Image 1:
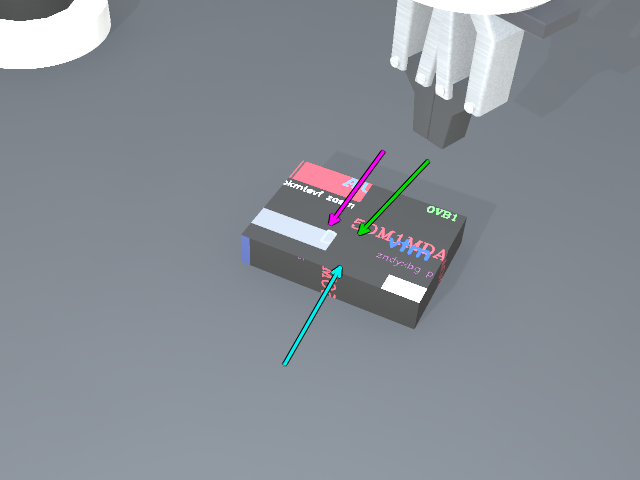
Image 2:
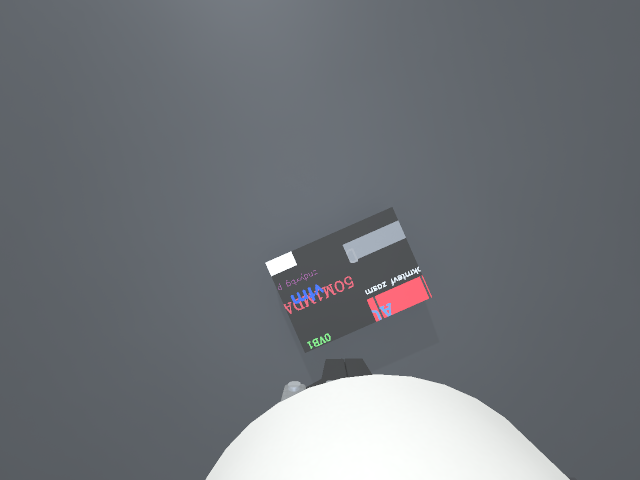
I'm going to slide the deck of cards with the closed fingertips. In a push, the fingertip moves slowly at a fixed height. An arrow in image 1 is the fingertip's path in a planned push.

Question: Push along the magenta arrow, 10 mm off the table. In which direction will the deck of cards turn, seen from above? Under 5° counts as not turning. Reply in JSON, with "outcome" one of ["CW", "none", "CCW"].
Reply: {"outcome": "CCW"}
